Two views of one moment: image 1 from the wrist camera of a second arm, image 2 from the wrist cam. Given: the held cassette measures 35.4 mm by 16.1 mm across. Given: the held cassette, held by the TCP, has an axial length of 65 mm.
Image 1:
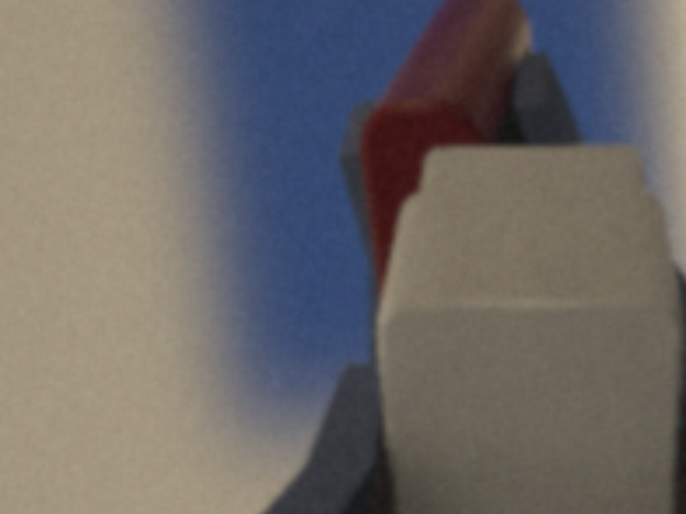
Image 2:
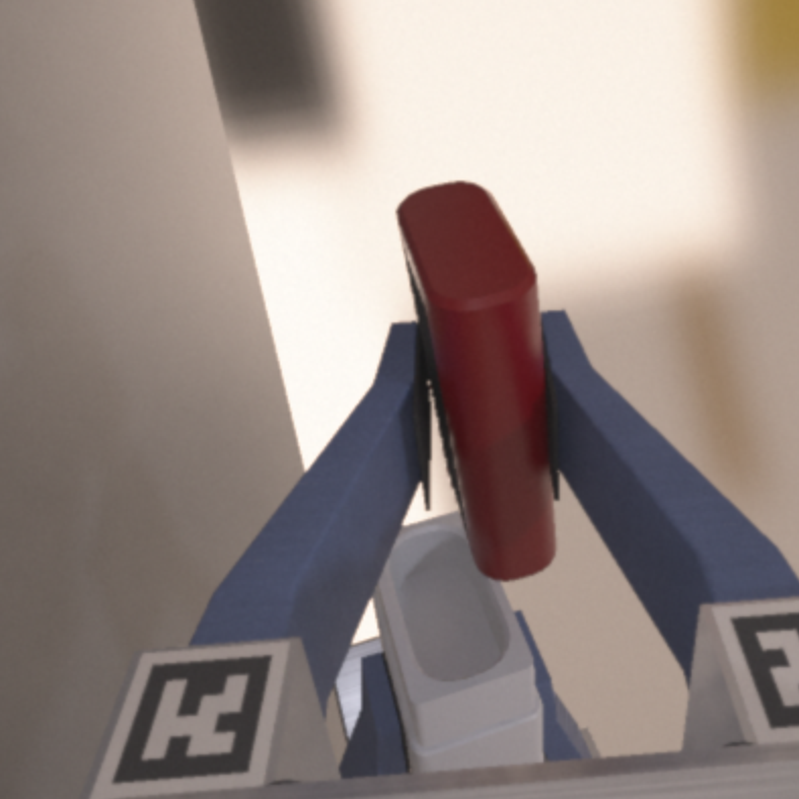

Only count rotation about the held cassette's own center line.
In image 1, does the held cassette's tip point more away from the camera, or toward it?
Toward

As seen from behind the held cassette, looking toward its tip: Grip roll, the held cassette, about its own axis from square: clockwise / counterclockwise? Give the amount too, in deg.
12.0 degrees counterclockwise

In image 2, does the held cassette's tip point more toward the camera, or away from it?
Away
